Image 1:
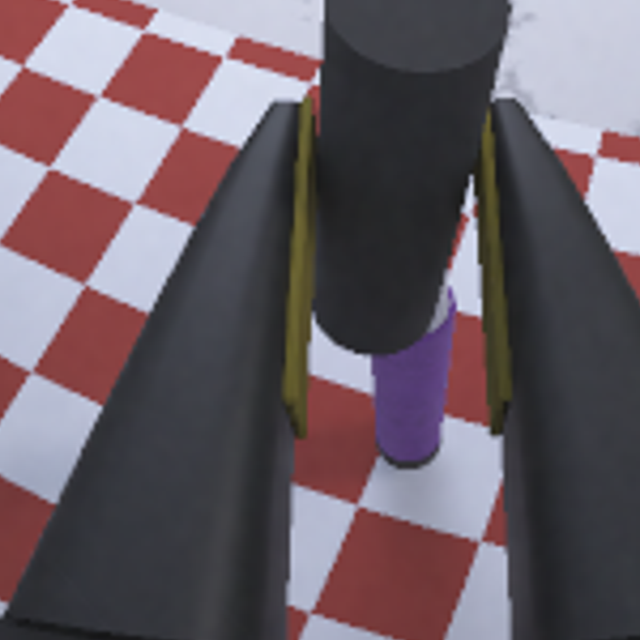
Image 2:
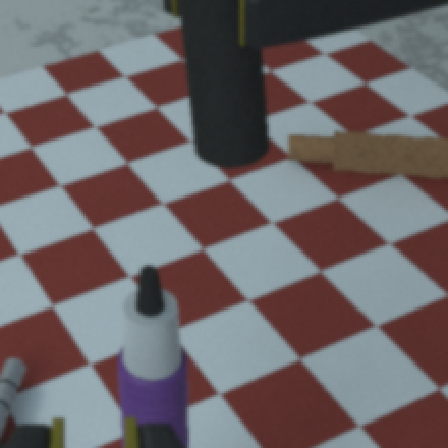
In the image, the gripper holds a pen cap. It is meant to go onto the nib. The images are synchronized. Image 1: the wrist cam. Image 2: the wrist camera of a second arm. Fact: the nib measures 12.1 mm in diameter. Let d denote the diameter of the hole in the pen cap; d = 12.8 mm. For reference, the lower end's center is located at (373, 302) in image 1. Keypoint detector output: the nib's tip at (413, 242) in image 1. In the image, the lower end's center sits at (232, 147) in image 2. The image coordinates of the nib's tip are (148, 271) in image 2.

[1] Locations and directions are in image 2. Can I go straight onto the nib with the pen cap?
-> No. Swing the pen cap's top 5° to the right and 2° nearer to the camera, pivoting on its lower end. Move the pen cap 17 mm to the left and 11 mm nearer to the camera. Then guide it straight on.
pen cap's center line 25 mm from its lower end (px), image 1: (389, 196)
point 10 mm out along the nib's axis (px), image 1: (414, 209)
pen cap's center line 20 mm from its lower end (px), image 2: (223, 58)
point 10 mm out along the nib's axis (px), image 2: (147, 230)
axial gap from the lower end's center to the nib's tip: 21 mm
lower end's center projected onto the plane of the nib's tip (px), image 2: (232, 233)
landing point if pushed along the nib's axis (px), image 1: (376, 363)
